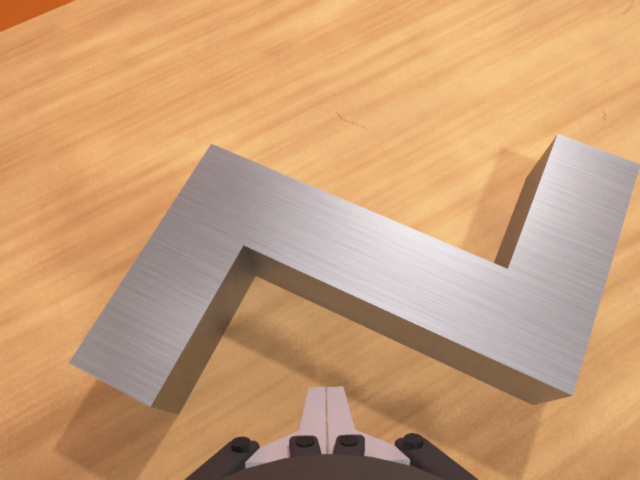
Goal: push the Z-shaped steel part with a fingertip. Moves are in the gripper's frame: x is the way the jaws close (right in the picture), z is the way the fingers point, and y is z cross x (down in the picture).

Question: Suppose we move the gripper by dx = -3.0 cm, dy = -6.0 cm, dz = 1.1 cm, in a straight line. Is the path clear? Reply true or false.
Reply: true
